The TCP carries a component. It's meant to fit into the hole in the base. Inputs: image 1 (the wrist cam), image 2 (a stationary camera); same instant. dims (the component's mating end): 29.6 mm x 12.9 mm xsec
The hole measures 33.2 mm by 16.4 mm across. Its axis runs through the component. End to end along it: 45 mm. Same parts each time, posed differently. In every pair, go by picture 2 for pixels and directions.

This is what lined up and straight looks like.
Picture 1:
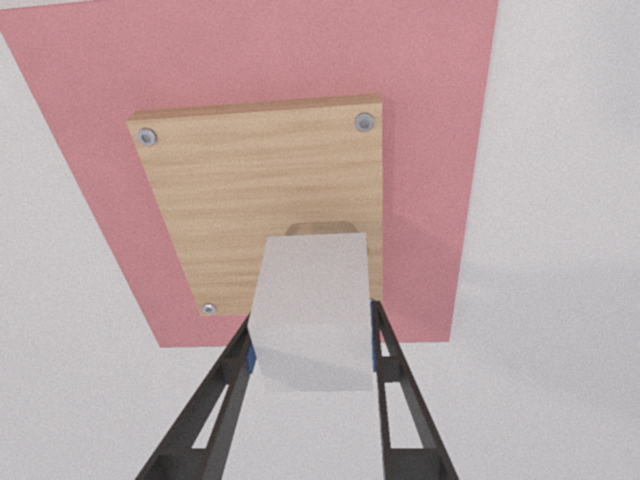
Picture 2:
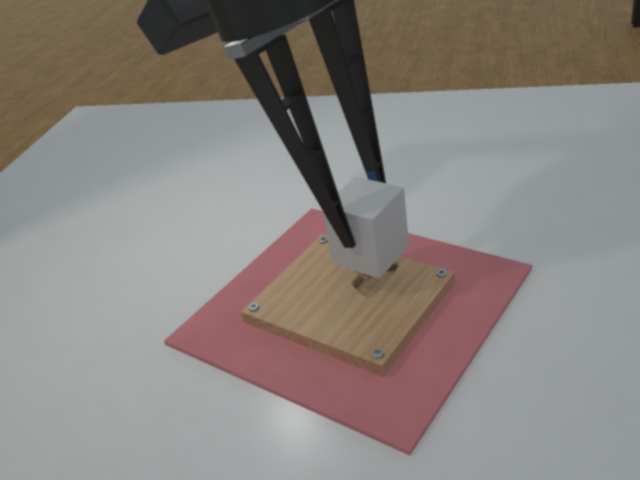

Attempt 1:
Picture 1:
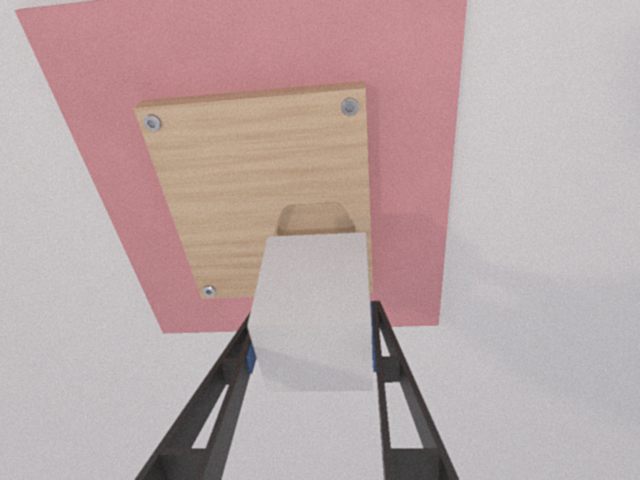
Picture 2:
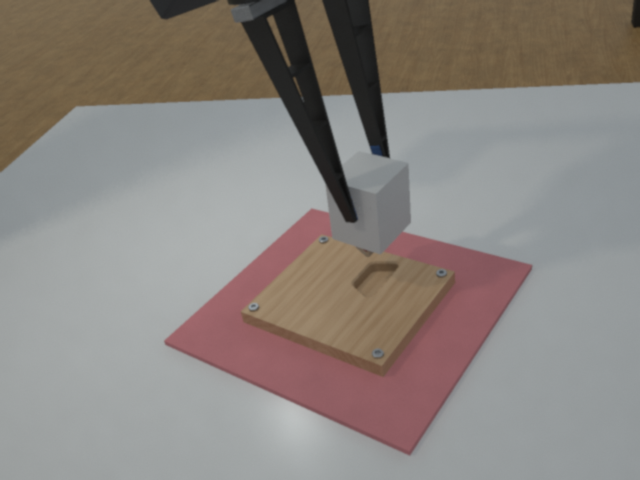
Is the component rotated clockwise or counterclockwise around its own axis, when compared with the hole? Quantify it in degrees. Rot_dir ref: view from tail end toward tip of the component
clockwise, 1°
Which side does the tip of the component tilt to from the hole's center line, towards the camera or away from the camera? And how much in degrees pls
away, 1°
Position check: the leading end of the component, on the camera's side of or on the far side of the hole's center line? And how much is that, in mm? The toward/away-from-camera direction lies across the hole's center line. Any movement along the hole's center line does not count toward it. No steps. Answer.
far side, 3 mm
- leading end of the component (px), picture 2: (372, 240)

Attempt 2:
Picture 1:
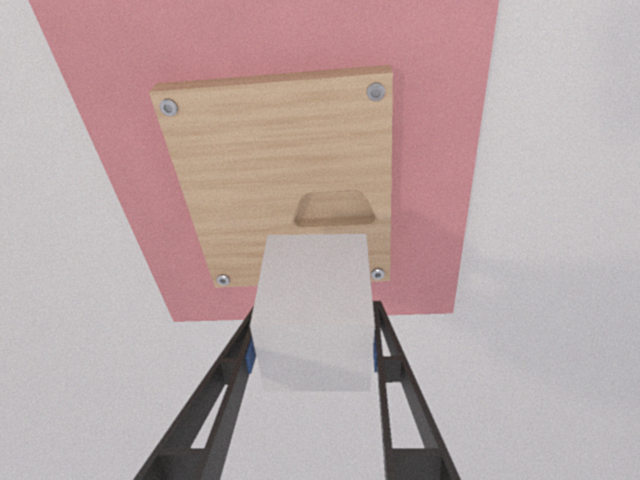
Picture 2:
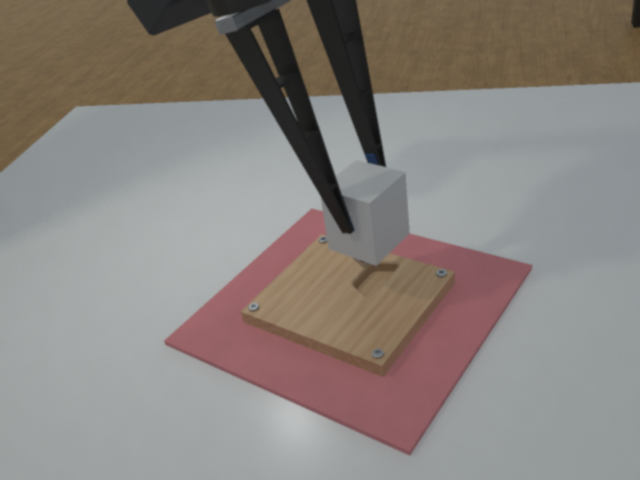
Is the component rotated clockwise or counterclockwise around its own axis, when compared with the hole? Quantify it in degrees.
clockwise, 3°
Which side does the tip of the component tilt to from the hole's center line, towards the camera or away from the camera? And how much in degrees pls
0°
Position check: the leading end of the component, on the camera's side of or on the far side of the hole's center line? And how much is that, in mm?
camera's side, 6 mm
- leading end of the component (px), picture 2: (370, 251)

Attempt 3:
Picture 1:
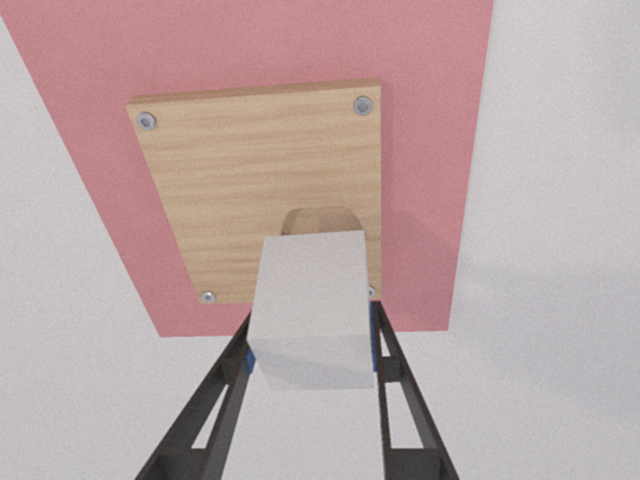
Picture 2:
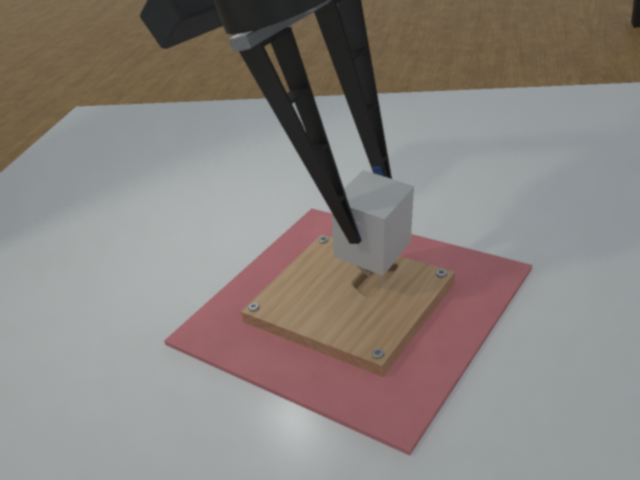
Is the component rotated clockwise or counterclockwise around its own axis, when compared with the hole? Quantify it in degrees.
counterclockwise, 2°
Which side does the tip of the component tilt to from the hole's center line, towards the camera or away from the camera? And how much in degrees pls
away, 4°
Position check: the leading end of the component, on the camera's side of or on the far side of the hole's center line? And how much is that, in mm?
0 mm
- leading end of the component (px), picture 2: (372, 258)

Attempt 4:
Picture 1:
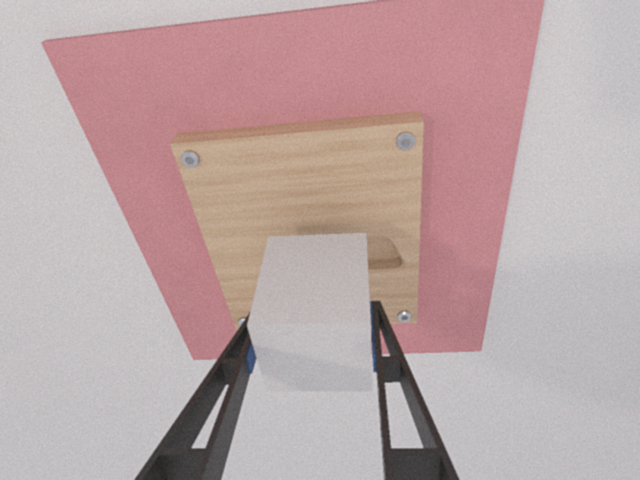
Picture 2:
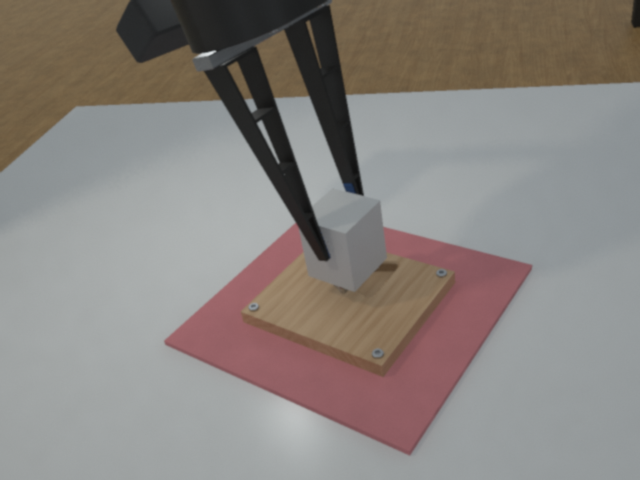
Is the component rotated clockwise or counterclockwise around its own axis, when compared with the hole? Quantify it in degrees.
clockwise, 1°
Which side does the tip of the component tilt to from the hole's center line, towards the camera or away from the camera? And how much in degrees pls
0°
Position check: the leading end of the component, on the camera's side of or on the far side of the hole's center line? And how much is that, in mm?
camera's side, 6 mm
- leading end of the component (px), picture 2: (349, 276)
